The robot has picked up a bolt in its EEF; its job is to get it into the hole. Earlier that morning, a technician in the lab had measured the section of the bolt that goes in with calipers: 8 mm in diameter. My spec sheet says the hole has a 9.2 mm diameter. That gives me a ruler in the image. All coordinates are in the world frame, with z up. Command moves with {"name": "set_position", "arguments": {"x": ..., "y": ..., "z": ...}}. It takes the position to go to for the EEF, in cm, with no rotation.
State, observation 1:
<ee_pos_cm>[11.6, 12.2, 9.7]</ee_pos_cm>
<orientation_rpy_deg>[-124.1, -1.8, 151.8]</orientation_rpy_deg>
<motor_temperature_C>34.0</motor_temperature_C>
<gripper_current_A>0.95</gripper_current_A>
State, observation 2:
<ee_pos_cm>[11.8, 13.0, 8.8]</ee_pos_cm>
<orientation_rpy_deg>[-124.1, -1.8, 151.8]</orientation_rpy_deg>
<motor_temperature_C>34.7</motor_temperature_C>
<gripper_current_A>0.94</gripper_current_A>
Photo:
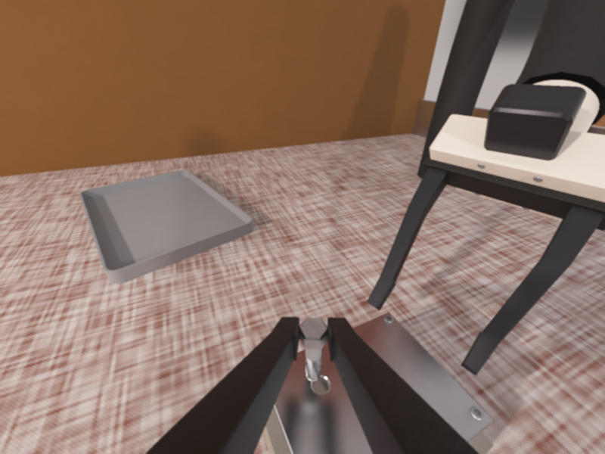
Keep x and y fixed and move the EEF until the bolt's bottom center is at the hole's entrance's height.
{"name": "set_position", "arguments": {"x": 11.8, "y": 13.0, "z": 8.5}}
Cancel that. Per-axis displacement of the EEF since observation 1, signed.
[0.2, 0.8, -0.9]
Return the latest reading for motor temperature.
34.7 C
